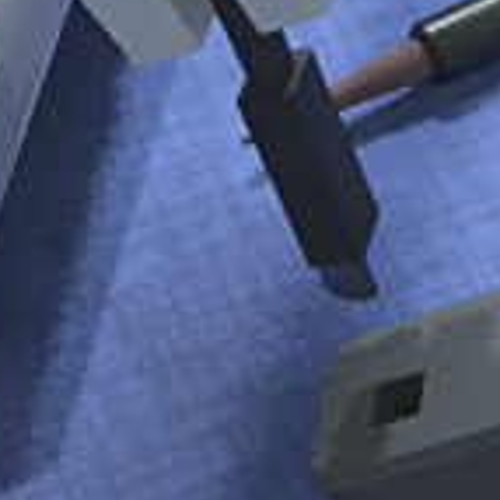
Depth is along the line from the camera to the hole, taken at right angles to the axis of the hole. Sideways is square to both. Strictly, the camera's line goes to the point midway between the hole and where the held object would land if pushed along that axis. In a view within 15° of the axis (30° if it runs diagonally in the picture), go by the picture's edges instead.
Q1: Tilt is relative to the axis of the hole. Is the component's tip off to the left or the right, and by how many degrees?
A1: The left, 14°

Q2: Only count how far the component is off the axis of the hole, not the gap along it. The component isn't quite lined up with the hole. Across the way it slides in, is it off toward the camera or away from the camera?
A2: away

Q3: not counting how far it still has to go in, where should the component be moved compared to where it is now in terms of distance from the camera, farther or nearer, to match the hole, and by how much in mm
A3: nearer, 7 mm

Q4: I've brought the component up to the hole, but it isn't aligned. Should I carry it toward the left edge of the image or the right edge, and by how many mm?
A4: The left edge, 5 mm
